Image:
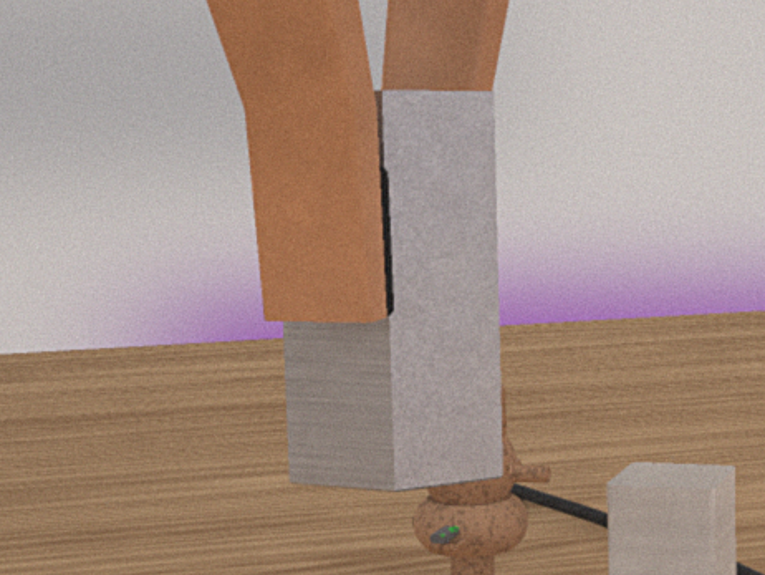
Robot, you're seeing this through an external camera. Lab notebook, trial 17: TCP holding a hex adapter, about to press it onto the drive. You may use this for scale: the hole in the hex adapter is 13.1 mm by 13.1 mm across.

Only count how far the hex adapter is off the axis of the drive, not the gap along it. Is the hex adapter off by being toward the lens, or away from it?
Toward the lens, 2.8 mm.
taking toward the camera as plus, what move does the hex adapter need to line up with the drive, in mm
-2.8 mm
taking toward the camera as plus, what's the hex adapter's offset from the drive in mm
+2.8 mm
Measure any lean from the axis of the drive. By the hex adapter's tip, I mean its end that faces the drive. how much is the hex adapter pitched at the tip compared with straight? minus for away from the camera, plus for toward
+2°
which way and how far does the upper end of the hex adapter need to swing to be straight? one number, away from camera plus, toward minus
-2°
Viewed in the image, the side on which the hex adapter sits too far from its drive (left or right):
Left
